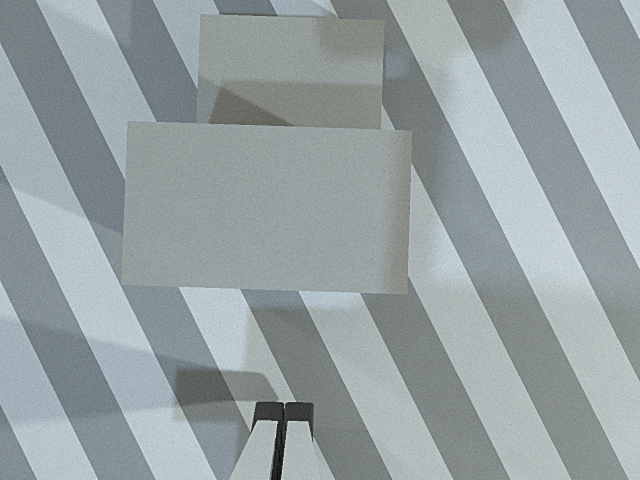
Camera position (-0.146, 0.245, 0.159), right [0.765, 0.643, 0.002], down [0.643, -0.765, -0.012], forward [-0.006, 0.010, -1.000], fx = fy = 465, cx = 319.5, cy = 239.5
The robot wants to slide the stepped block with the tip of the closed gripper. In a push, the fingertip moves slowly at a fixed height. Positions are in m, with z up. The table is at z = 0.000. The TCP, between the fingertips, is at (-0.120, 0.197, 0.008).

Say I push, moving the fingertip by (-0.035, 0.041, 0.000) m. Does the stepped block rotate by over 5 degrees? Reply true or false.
false
